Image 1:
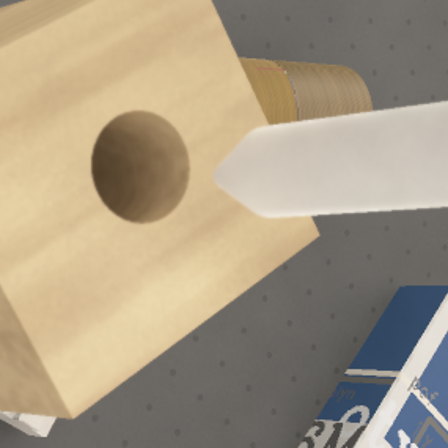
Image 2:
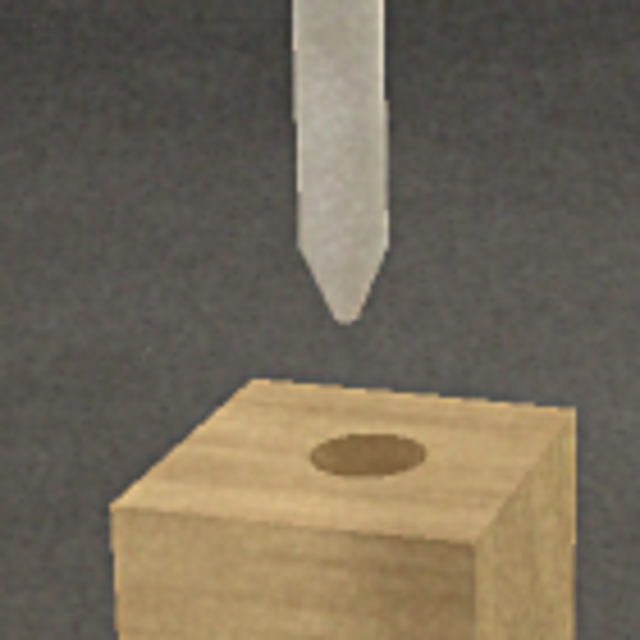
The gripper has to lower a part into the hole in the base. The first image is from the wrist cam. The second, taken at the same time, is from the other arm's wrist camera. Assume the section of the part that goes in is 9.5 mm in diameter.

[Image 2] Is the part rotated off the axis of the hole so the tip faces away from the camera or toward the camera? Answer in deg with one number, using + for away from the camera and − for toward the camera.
0
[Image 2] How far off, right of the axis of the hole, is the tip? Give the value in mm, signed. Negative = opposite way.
-2
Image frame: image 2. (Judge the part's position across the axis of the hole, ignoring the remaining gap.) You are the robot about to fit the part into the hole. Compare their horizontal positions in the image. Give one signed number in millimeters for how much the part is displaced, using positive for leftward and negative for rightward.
+2 mm
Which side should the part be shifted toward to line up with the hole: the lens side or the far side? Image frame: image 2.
the far side
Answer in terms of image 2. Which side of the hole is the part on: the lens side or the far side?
the lens side
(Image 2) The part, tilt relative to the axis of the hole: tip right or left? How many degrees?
0 deg
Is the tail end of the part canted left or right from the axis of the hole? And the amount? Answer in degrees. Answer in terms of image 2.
0 deg
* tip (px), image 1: (222, 176)
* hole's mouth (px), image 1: (141, 166)
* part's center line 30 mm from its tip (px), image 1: (410, 157)
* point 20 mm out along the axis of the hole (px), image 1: (244, 155)
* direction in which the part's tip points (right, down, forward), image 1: [-0.72, 0.07, 0.69]
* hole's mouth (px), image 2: (368, 455)
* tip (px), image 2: (346, 318)
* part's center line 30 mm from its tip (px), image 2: (339, 56)
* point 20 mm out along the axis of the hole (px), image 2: (364, 289)
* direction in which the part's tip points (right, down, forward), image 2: [-0.04, 0.95, 0.30]
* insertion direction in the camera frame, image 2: [-0.04, 0.95, 0.30]
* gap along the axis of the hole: 17 mm
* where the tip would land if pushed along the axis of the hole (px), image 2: (349, 458)
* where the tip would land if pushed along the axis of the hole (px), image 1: (136, 185)
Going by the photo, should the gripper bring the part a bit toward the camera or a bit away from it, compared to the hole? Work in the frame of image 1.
A bit away from the camera, 1 mm.
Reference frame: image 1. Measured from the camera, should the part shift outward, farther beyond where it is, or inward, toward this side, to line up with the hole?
Outward
